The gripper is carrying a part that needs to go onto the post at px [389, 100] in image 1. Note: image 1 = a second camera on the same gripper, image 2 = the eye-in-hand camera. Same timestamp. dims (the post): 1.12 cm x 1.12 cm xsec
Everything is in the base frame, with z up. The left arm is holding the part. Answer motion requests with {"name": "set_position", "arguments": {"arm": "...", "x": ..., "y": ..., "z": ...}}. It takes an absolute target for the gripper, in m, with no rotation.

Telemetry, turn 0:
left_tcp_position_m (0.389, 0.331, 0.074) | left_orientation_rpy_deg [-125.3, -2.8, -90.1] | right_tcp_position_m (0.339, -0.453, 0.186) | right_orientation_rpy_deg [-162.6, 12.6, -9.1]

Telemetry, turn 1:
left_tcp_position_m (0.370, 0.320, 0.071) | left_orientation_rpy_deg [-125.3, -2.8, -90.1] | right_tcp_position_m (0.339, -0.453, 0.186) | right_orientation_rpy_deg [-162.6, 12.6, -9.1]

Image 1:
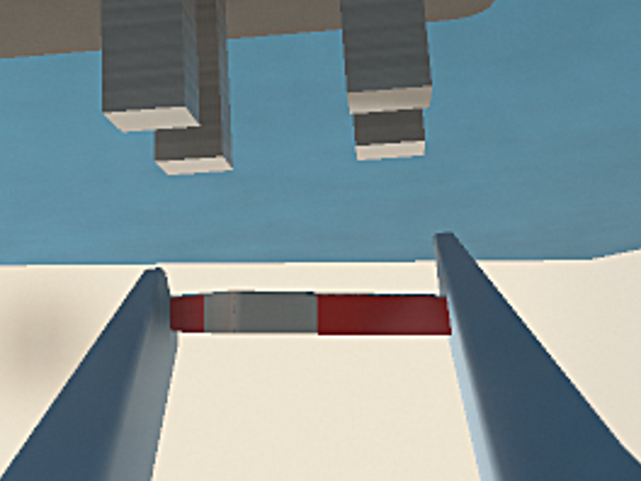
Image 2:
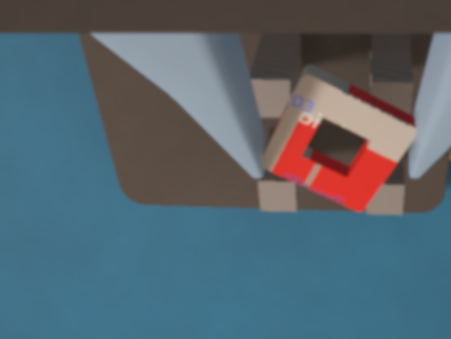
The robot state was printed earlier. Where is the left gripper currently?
(0.370, 0.320, 0.071)

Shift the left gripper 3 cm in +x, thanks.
{"name": "set_position", "arguments": {"arm": "left", "x": 0.400, "y": 0.320, "z": 0.071}}
